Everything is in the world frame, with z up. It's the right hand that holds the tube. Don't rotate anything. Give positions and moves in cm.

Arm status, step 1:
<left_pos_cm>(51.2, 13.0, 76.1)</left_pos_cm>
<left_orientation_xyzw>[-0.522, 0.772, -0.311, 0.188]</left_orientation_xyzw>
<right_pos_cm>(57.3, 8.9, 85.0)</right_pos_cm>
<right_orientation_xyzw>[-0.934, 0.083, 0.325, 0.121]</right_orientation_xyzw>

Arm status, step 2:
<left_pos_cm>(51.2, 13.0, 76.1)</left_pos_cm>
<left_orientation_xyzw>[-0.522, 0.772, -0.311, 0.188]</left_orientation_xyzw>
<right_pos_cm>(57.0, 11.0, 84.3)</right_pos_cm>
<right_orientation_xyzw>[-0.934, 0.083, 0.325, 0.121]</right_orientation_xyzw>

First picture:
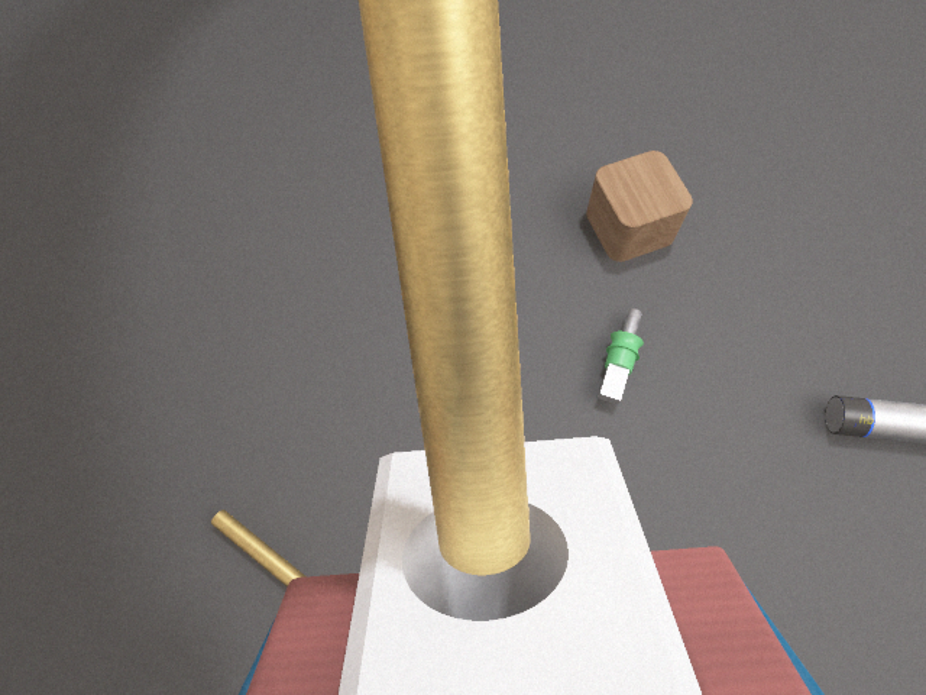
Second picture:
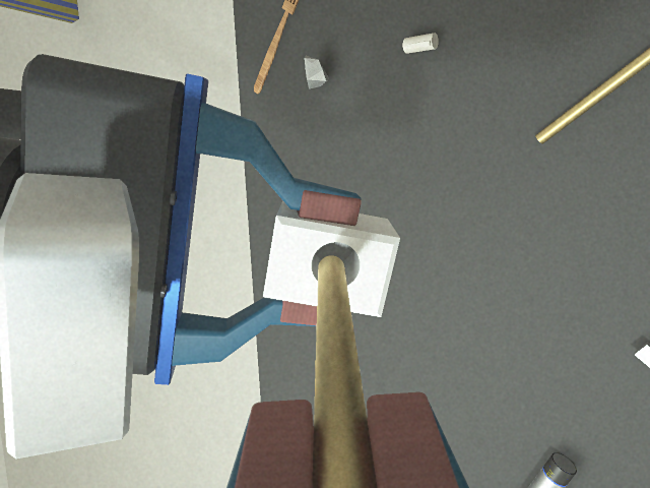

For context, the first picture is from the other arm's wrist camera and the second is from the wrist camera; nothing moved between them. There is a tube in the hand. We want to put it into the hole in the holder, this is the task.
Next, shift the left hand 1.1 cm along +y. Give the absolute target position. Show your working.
Now at (51.2, 13.0, 76.1)
Move by (0.0, 1.1, 0.0)
x: 51.2 + 0.0 = 51.2
y: 13.0 + 1.1 = 14.1
z: 76.1 + 0.0 = 76.1
So: (51.2, 14.1, 76.1)
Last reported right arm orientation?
[-0.934, 0.083, 0.325, 0.121]
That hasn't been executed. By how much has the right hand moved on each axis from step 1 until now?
(-0.3, 2.1, -0.7)
